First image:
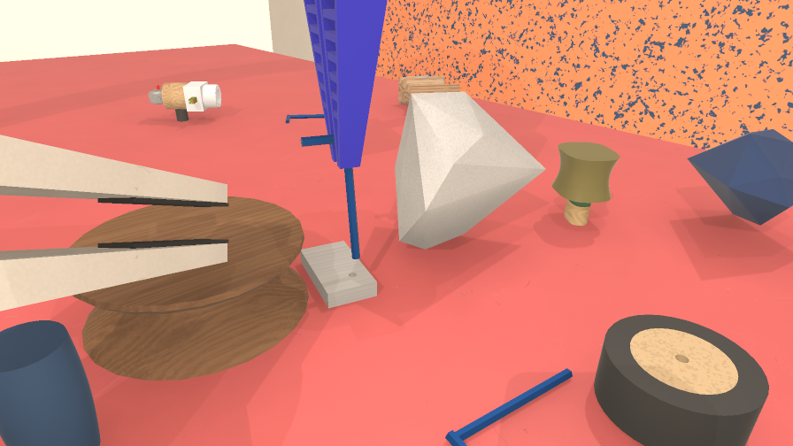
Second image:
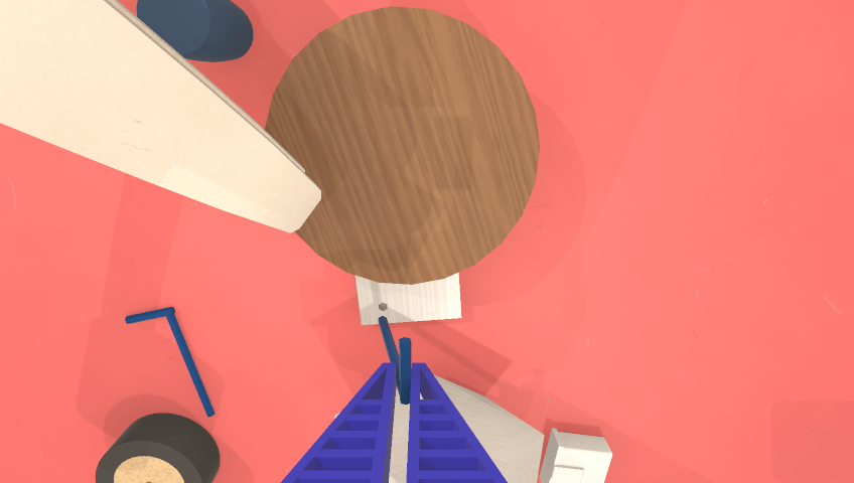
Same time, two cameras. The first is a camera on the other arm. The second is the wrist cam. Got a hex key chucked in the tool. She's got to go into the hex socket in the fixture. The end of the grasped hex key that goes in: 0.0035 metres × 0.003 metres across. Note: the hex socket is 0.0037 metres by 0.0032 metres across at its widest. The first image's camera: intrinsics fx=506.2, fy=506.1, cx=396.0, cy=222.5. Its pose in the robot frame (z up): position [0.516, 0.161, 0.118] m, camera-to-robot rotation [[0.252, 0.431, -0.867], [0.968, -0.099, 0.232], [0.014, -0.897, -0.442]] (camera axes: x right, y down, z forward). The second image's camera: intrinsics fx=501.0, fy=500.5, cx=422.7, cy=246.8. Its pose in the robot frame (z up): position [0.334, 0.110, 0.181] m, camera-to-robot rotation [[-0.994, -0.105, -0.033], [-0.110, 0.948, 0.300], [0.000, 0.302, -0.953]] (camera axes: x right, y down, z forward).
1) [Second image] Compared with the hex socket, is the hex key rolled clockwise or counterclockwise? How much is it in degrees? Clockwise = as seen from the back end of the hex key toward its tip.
Can't tell exactly from this view: probably between 16.0° clockwise and 12.0° counterclockwise. A closer look or another angle would help.

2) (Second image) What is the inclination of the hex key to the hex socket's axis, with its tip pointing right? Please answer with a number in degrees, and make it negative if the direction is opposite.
-11.8

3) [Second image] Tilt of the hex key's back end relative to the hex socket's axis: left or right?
Right
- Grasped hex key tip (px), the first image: (356, 258)
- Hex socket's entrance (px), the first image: (352, 274)
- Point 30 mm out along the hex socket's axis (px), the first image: (350, 208)
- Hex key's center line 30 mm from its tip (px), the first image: (349, 185)
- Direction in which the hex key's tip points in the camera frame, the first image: [0.06, 0.96, 0.26]
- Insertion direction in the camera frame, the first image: [-0.01, 0.90, 0.44]
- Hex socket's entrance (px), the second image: (383, 306)
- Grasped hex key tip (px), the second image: (382, 319)
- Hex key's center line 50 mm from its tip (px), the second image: (406, 398)
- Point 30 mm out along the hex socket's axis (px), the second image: (375, 345)
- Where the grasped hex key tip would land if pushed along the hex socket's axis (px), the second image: (383, 311)
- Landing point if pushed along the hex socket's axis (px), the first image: (356, 273)

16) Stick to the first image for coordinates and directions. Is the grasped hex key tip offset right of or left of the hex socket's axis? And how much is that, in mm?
Right, 1.6 mm

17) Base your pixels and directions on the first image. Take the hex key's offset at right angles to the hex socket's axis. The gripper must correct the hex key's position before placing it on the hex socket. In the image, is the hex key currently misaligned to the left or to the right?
To the right
